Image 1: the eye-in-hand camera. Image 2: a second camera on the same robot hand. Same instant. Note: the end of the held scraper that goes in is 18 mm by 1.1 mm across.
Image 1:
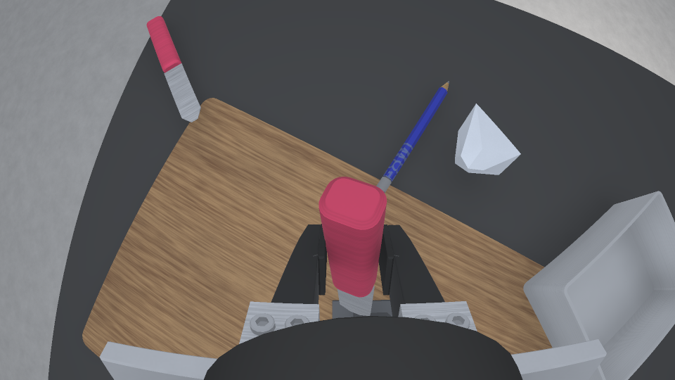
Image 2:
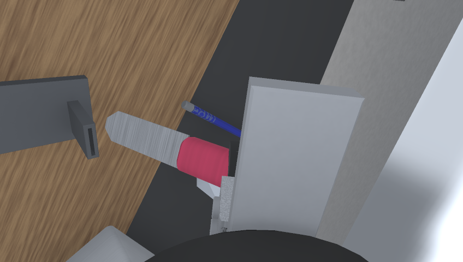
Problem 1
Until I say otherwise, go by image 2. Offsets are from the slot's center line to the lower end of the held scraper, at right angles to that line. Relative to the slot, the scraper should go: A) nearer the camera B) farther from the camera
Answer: B

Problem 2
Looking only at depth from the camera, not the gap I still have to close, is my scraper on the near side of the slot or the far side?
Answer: It's on the near side.

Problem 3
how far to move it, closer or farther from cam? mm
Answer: farther, 8 mm

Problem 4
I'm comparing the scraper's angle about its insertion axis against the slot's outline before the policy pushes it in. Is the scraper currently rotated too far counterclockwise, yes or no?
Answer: No.

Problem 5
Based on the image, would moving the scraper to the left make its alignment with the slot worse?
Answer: No

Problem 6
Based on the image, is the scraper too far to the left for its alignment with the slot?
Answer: No

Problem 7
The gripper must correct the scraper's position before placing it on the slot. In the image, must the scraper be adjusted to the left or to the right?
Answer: To the left

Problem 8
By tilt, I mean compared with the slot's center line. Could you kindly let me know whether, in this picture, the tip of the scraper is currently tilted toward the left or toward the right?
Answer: The tip is tilted toward the left.

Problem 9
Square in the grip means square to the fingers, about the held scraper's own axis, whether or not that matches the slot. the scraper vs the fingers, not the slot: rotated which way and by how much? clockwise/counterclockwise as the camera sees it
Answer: clockwise, 23.5°

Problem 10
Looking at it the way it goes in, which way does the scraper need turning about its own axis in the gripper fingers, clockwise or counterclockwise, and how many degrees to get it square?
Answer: 23.5° counterclockwise
